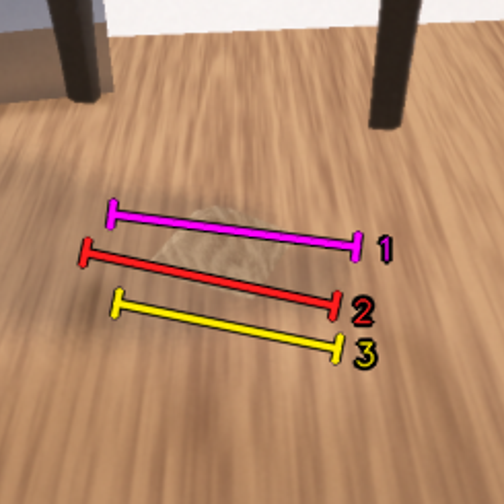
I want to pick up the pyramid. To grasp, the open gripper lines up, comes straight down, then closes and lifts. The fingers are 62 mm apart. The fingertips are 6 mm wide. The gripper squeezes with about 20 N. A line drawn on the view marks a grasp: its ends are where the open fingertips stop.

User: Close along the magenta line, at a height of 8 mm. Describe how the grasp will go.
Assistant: It slips out of the fingers as they lift.
